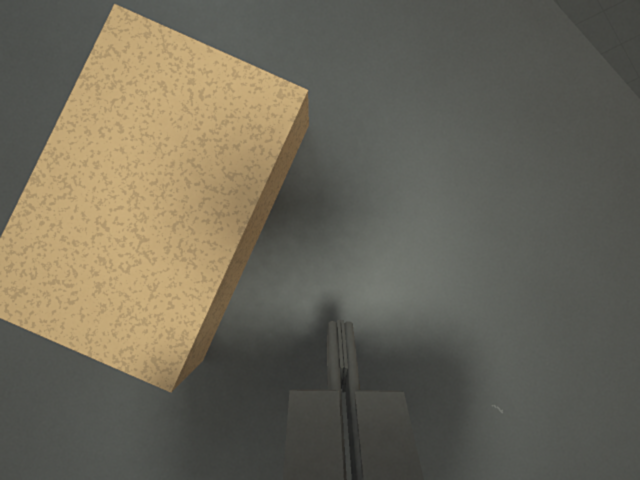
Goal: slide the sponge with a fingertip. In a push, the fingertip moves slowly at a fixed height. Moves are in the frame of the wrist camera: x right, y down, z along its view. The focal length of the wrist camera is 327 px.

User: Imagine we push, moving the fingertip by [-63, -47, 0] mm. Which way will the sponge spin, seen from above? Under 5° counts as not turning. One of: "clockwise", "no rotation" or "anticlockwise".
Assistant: no rotation

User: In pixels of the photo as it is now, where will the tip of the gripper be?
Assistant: [157, 198]

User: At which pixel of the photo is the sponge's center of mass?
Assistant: [163, 201]
